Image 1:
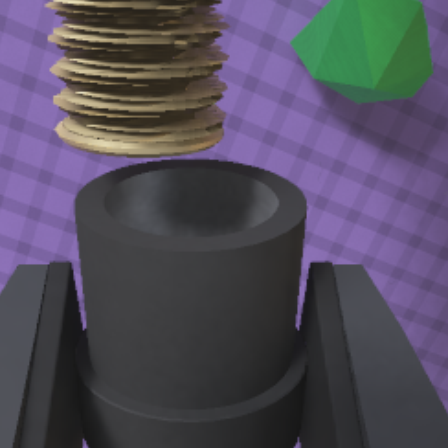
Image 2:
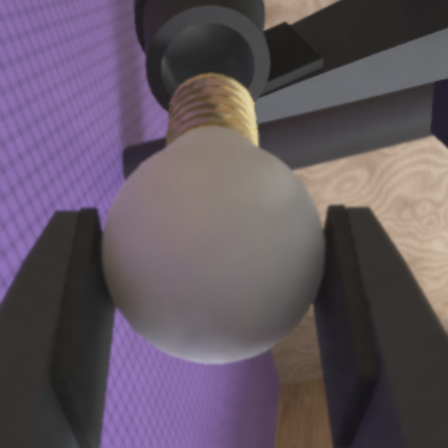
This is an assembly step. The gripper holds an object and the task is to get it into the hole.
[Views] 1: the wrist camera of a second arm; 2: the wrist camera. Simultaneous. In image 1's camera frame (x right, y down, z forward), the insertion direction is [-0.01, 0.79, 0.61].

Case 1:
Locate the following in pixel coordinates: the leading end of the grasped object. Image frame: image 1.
(141, 137)
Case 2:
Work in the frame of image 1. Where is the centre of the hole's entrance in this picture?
(191, 199)
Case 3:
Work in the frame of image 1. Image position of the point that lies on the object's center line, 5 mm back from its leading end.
(140, 70)
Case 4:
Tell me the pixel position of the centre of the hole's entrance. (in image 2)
(208, 70)
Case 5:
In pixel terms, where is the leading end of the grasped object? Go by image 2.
(211, 111)
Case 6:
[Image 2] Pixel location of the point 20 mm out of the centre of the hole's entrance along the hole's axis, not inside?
(221, 148)
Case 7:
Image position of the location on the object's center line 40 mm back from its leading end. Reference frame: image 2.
(214, 309)
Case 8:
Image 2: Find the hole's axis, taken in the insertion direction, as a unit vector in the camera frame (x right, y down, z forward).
[-0.10, -0.80, 0.59]
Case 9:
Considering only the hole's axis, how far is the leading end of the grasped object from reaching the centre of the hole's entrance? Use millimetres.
4.9 mm
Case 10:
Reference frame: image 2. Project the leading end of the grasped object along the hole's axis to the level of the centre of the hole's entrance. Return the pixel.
(208, 94)
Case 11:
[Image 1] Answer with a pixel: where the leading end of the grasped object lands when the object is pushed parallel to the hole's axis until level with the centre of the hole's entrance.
(144, 195)
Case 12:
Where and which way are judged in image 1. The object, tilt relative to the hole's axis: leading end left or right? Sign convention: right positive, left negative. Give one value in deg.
-1
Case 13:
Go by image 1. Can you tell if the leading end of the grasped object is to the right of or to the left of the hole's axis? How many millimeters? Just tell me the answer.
left, 4.0 mm
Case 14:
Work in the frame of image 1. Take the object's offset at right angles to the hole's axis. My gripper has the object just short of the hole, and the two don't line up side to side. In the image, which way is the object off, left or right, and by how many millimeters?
Left, 4.0 mm
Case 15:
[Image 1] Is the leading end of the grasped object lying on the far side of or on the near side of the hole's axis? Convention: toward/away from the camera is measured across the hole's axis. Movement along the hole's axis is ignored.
far side
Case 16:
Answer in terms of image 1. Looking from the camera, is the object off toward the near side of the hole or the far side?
Far side
